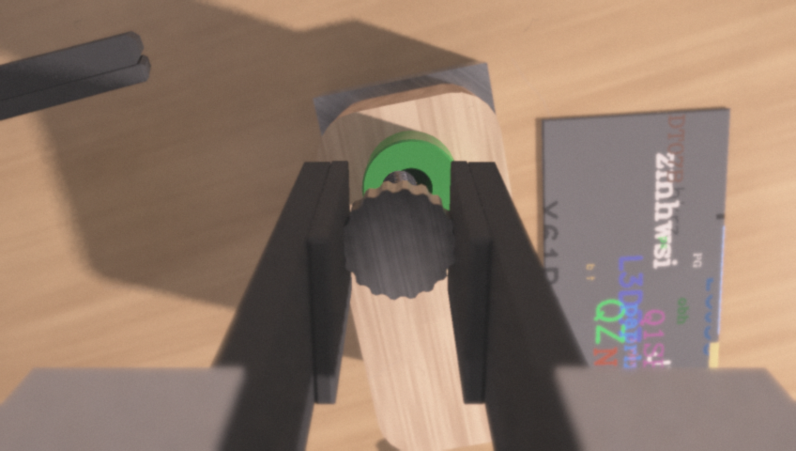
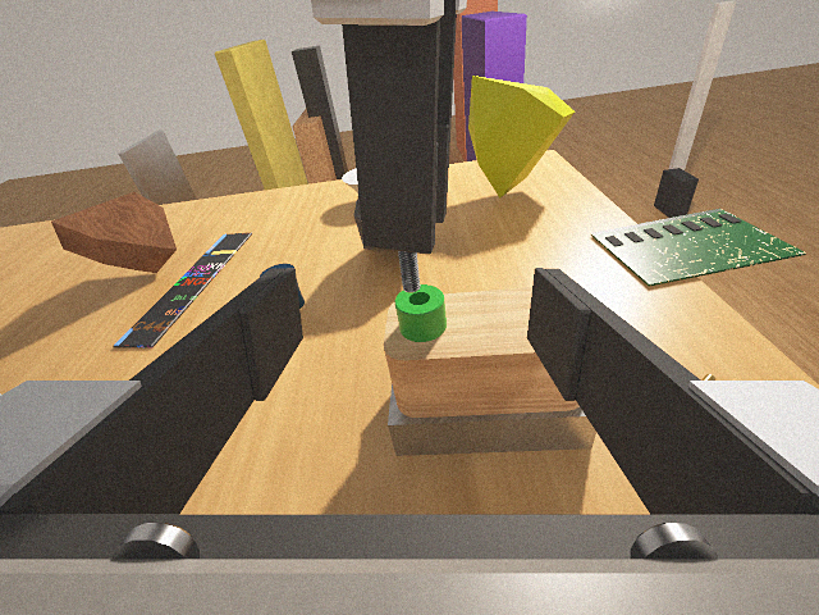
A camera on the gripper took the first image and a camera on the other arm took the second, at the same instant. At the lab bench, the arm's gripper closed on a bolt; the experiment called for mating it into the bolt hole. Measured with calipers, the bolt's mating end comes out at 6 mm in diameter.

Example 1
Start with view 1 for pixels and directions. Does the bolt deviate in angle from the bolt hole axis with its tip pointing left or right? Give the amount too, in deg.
0.7° left

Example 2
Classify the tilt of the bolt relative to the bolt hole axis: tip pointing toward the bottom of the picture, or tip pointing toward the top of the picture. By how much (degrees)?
1.5° up

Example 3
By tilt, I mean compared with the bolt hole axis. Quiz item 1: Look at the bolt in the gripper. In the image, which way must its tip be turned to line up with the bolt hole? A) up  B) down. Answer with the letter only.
B

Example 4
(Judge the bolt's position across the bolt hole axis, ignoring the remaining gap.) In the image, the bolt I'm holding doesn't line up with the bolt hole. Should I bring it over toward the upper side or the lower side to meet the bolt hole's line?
lower

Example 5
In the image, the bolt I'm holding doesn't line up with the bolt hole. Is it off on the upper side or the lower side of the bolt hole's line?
upper

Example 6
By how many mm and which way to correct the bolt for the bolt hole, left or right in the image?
2.1 mm right
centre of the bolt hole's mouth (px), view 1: (411, 189)
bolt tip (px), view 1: (399, 187)
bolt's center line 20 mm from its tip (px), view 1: (399, 218)
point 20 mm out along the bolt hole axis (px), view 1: (411, 215)
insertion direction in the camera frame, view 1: [0.01, -0.25, 0.97]
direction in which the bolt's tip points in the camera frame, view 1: [0.00, -0.27, 0.96]
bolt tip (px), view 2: (411, 288)
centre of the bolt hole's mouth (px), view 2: (419, 298)
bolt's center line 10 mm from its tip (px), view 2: (408, 262)
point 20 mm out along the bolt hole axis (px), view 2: (412, 248)
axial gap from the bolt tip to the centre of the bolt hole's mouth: 5.9 mm
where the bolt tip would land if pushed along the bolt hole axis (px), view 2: (413, 301)
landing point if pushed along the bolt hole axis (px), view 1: (399, 180)

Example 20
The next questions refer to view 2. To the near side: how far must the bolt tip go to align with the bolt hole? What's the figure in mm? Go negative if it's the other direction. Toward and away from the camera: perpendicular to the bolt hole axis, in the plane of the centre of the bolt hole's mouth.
-1.5

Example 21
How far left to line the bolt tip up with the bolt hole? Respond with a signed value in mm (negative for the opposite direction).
-2.0

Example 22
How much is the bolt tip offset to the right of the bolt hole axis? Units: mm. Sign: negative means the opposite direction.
-2.0
